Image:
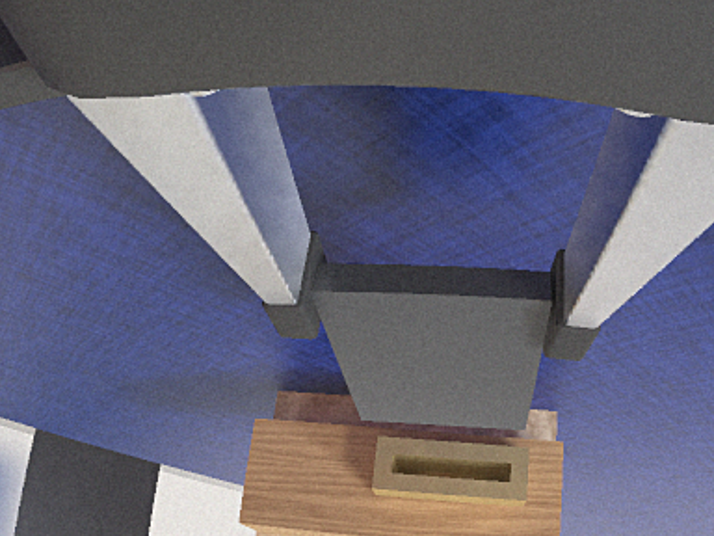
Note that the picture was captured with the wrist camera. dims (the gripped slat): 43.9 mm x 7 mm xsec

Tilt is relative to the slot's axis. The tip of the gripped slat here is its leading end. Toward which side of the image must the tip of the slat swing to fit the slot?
Left
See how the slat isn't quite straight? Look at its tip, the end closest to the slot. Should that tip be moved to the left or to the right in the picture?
Left
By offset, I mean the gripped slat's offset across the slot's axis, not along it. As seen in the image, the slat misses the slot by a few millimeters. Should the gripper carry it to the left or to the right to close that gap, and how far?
To the right, 2.7 mm
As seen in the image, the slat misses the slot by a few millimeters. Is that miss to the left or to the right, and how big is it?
To the left, 2.7 mm
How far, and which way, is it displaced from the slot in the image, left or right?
2.7 mm left
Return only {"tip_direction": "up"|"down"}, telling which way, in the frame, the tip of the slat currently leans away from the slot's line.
{"tip_direction": "down"}
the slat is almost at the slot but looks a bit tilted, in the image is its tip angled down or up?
its tip is angled down.
